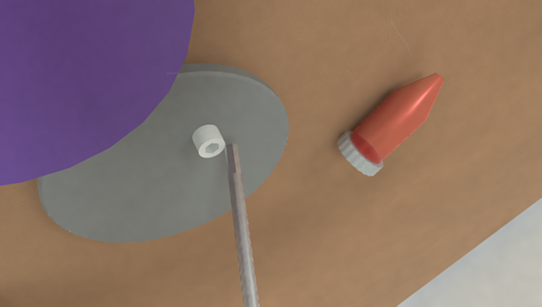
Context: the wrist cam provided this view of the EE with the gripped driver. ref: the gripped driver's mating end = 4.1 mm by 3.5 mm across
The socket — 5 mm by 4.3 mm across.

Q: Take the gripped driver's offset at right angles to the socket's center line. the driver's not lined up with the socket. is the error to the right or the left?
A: to the right

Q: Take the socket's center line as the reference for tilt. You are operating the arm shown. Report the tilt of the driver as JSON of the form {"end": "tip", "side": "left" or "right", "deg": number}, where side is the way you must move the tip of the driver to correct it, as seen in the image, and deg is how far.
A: {"end": "tip", "side": "left", "deg": 17}

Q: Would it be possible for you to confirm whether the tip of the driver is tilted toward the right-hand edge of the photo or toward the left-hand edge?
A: It is tilted toward the right-hand edge.

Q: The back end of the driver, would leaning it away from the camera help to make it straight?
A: No

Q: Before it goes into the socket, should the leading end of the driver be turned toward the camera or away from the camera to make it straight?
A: away
